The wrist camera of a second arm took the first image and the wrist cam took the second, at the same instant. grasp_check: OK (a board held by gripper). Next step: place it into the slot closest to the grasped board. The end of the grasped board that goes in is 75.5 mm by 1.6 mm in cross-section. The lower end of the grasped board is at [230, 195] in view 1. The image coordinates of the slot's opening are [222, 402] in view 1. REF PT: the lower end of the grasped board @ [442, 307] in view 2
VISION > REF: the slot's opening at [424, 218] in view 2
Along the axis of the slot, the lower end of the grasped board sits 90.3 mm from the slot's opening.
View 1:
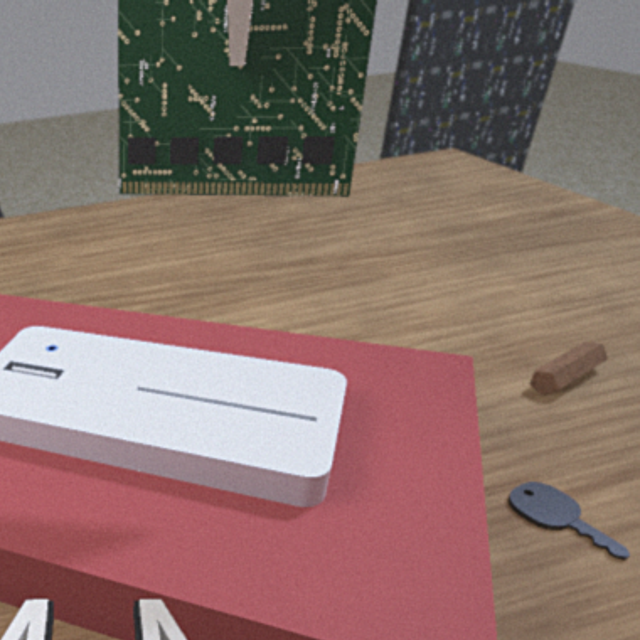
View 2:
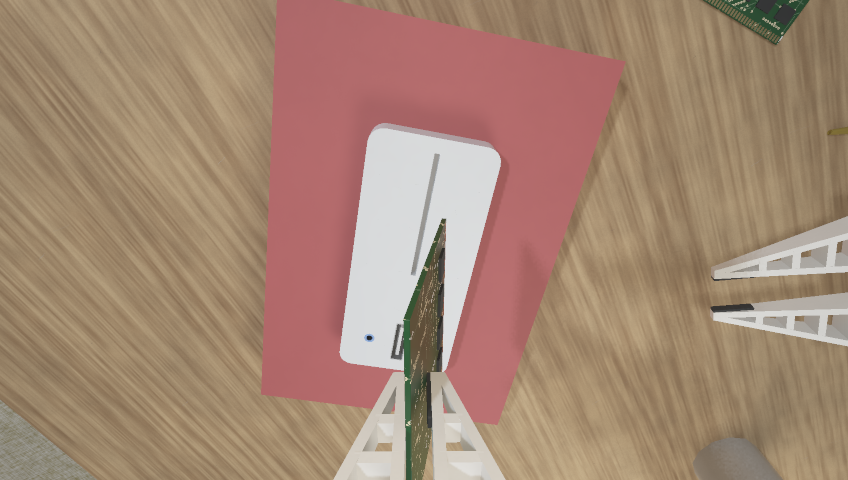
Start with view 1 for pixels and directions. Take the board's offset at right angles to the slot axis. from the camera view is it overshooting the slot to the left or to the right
to the left
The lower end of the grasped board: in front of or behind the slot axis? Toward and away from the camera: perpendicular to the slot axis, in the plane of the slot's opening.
In front
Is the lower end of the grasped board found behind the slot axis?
No
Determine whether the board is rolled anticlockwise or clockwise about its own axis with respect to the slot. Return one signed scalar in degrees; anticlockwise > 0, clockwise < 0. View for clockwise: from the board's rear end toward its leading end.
10
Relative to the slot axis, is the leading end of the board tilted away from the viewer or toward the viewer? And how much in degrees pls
11° toward
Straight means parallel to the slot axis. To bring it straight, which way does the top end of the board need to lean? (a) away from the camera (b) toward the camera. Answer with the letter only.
b
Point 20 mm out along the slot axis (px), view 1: [224, 363]
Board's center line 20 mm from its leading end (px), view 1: [234, 130]
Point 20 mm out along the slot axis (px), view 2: [424, 232]
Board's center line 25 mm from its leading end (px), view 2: [431, 347]
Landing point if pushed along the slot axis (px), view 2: [434, 220]
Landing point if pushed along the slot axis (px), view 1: [219, 410]
